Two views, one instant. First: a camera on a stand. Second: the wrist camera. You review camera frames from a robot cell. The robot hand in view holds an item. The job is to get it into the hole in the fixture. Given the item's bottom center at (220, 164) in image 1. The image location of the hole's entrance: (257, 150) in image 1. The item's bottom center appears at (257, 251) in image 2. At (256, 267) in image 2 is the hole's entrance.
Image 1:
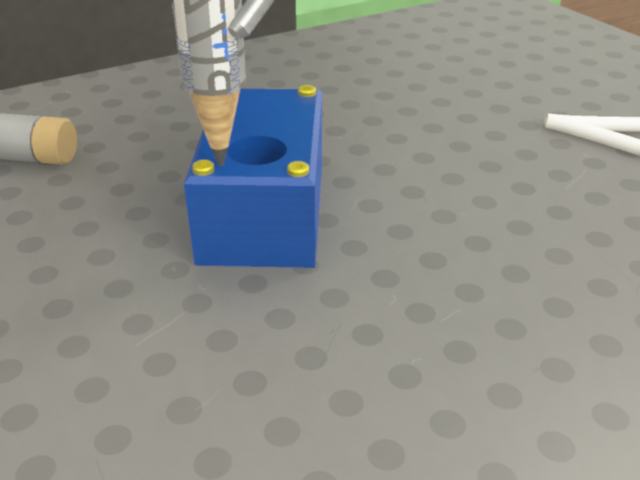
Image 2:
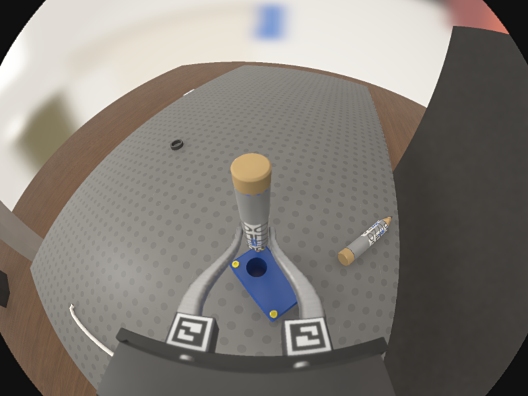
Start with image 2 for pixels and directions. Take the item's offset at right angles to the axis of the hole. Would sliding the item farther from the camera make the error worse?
Yes

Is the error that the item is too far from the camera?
Yes

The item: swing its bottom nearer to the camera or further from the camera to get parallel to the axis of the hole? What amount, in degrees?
1° nearer
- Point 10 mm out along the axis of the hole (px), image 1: (255, 122)
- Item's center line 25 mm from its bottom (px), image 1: (214, 91)
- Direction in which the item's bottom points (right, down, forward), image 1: [-0.01, 0.81, 0.58]
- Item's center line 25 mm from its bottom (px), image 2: (257, 241)
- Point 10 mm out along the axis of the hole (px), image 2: (256, 264)
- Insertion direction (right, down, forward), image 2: [0.00, 0.60, 0.80]
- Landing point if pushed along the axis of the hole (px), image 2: (258, 251)
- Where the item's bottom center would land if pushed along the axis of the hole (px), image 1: (221, 167)
